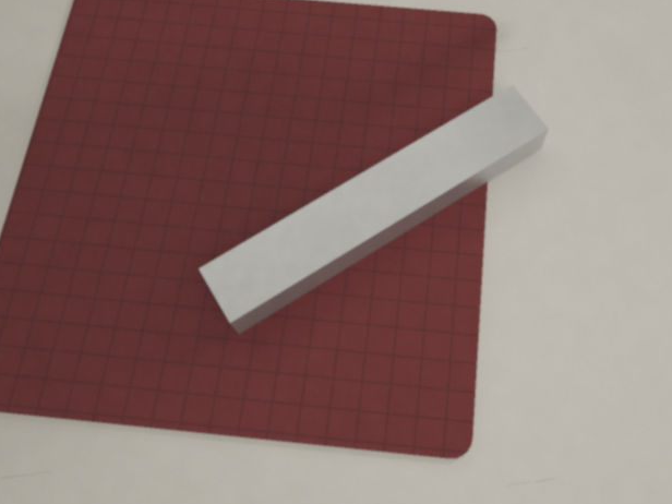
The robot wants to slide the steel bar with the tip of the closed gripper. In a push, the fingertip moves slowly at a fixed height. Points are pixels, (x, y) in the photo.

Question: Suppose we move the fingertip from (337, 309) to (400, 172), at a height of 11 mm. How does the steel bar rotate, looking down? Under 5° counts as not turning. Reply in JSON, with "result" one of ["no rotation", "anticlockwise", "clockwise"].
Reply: {"result": "no rotation"}
